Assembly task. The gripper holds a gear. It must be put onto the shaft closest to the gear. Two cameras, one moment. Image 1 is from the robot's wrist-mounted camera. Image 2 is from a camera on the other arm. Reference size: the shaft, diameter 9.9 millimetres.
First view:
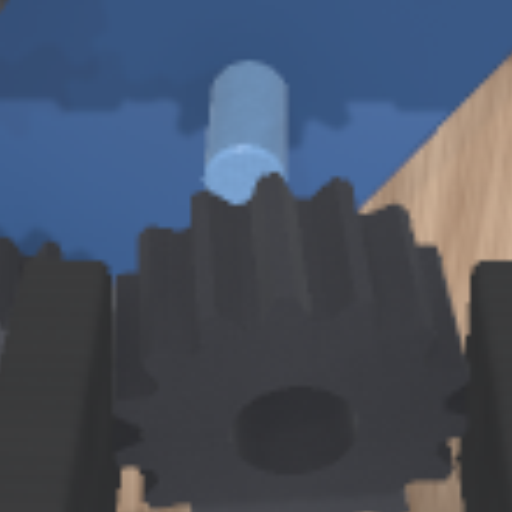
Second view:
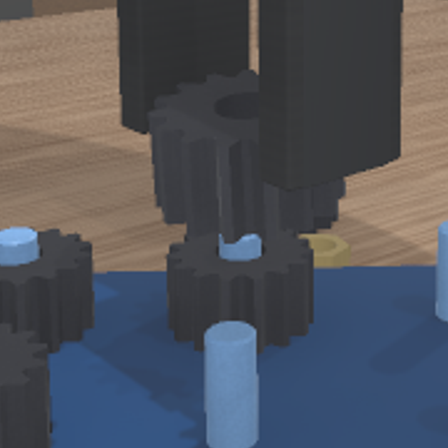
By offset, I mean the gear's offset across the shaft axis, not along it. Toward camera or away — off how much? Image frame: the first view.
2.1 mm toward the camera.
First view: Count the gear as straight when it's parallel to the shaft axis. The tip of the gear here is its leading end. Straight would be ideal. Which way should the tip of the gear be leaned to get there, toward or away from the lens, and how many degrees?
Away from the lens, 6°
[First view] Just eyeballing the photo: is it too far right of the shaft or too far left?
It's too far right.
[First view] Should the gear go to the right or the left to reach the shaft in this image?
The left
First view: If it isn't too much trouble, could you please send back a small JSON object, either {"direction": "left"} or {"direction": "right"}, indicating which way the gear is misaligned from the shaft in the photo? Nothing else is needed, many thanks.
{"direction": "right"}
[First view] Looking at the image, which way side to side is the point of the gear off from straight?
Left
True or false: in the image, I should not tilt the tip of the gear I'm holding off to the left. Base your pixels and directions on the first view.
True
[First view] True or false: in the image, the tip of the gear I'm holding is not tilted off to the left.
False
